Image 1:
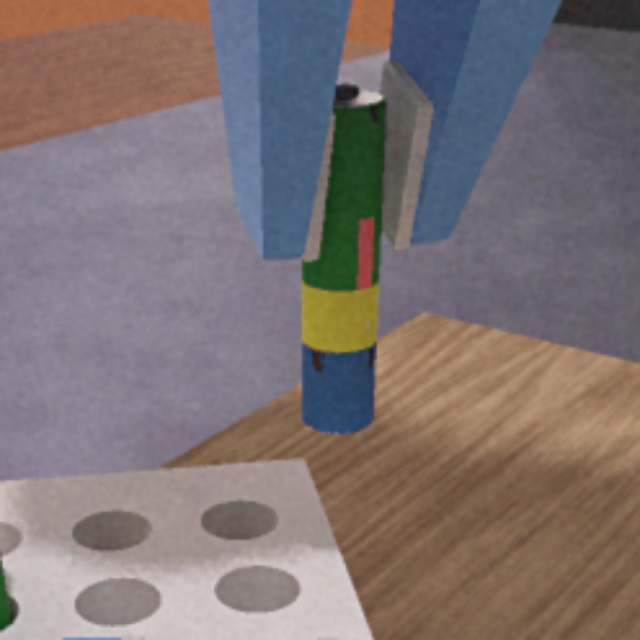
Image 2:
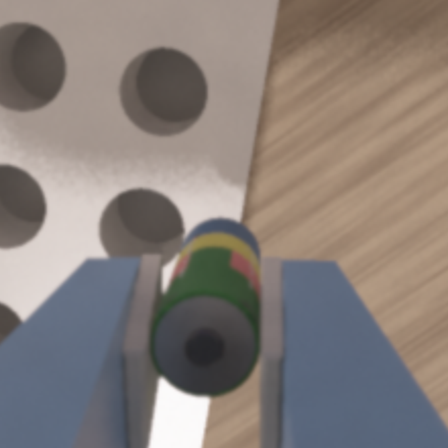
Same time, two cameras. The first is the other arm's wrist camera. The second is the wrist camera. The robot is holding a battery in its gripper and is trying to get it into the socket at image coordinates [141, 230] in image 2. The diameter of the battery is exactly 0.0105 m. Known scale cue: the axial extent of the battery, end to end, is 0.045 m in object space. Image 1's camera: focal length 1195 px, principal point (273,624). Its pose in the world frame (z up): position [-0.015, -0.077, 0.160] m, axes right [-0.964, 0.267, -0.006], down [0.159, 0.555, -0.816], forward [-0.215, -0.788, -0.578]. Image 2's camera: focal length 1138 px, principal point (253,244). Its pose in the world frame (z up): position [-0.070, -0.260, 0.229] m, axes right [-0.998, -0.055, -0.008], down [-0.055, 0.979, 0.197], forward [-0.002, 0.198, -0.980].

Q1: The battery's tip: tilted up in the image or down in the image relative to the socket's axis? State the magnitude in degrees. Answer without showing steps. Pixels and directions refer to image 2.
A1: down, 1.0 degrees
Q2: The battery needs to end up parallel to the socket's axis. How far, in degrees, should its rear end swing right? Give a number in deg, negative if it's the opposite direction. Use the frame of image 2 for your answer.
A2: -0.2
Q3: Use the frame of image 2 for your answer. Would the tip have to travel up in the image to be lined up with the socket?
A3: no
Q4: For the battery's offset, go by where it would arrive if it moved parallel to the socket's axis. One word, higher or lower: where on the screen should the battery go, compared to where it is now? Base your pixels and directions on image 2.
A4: lower
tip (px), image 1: (337,420)
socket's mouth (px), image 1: (257,588)
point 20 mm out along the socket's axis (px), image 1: (255,474)
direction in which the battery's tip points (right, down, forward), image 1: [0.01, 0.83, 0.56]
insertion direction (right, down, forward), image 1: [0.01, 0.82, 0.58]
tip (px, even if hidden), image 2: (220,256)
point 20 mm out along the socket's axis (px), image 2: (126,257)
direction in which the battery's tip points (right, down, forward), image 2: [0.01, -0.18, 0.98]
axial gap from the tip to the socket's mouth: 26 mm
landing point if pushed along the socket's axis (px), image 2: (226,221)
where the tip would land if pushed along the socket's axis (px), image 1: (333,568)
